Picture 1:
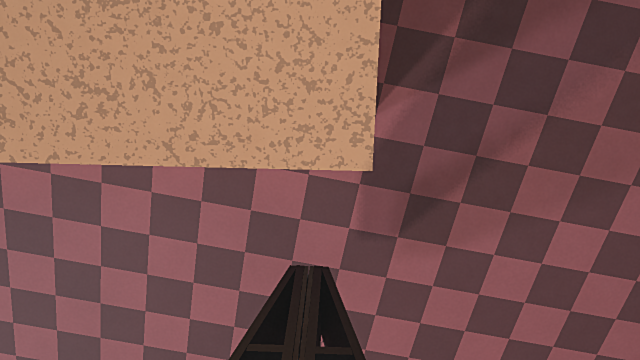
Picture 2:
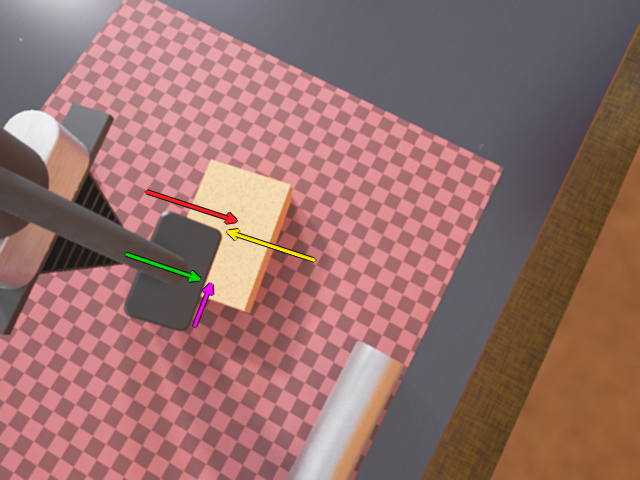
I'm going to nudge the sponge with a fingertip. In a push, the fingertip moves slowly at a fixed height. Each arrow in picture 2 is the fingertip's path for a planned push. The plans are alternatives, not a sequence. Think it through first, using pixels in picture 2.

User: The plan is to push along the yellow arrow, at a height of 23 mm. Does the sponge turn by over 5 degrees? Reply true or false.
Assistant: Center of mass: [230, 236]
Path: [314, 260] to [228, 232]
Looking along the push, its line passes 1 mm right of the center of mass.
That leaves almost no lever to turn it.
Answer: false

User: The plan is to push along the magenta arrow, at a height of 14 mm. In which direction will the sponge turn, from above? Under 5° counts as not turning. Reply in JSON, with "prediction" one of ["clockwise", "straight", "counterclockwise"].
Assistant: Center of mass: [230, 236]
Path: [194, 325] to [210, 284]
The line of the push goes through the center of mass.
That leaves almost no lever to turn it.
Answer: {"prediction": "straight"}
